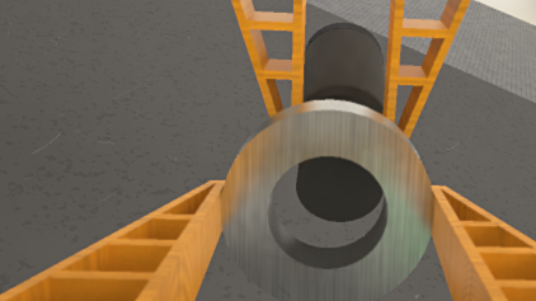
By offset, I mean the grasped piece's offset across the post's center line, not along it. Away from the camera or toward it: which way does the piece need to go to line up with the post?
away

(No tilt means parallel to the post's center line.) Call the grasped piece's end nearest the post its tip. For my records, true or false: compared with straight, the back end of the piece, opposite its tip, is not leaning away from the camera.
True

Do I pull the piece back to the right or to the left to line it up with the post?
right

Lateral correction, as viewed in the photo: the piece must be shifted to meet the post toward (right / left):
Right
